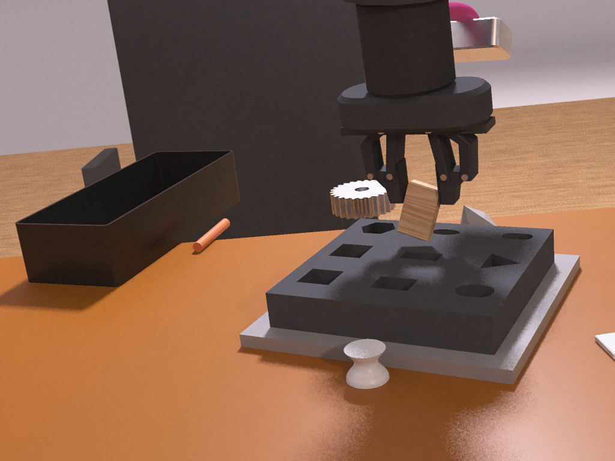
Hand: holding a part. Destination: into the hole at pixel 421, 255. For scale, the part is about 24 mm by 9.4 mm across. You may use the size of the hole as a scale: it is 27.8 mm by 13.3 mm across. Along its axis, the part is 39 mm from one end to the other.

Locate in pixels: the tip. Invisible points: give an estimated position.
(414, 235)
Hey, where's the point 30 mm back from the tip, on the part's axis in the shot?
(423, 196)
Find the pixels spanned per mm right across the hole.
1.4
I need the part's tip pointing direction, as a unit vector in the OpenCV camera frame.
[-0.19, 0.92, 0.34]
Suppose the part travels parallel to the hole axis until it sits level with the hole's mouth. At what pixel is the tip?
(414, 245)
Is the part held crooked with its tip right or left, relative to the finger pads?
Left
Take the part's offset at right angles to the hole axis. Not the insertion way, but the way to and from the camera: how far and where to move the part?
23 mm closer to the camera
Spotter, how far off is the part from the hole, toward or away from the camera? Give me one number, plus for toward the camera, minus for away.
-23 mm
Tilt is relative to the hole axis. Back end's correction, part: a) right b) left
b
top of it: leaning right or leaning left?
right
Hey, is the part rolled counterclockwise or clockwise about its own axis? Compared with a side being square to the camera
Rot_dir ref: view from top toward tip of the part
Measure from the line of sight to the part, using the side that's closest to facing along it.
Clockwise
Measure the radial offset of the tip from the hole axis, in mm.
23 mm
